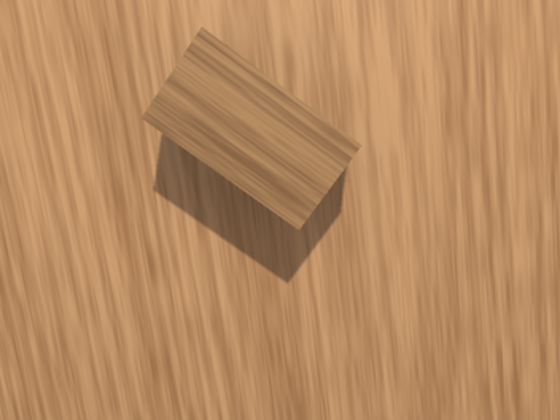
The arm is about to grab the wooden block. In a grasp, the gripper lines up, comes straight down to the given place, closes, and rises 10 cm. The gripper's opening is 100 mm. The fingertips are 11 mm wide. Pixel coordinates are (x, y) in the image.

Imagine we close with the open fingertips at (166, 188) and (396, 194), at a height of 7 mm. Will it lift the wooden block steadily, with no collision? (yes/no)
no
